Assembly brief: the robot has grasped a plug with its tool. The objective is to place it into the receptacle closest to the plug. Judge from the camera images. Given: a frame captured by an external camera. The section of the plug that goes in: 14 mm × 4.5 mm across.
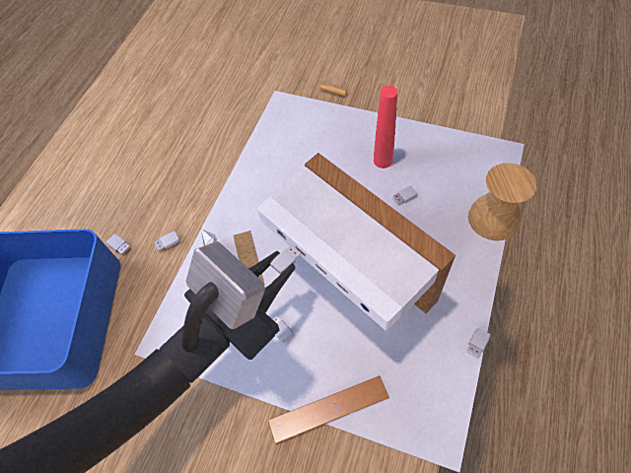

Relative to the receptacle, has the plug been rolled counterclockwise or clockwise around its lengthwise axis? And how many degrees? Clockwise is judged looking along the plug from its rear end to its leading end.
Can't tell exactly from this view: probably between 22° clockwise and 13° counterclockwise. A closer look or another angle would help.
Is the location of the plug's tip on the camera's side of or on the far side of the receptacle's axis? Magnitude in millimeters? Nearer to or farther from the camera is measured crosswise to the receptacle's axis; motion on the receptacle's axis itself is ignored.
Unclear from this view: somewhere between 13.0 mm to the camera's side and 3.0 mm to the far side. I'd look again from closer, or from another side.
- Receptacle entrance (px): (300, 251)
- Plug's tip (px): (296, 249)
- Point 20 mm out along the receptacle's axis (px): (286, 264)
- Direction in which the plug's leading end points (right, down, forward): [0.68, -0.66, 0.33]
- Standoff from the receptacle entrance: 3.0 mm
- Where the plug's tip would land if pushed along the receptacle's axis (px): (298, 247)
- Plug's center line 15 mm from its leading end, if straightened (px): (285, 259)
